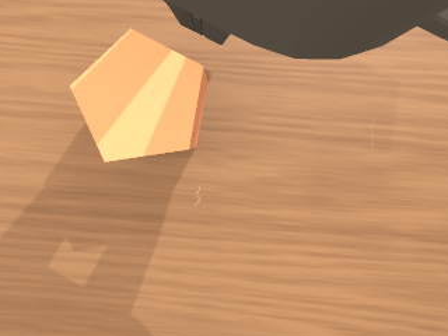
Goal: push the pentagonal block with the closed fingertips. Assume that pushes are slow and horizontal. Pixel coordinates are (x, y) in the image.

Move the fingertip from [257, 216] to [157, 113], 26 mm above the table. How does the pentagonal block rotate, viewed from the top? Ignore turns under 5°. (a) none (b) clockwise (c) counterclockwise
a
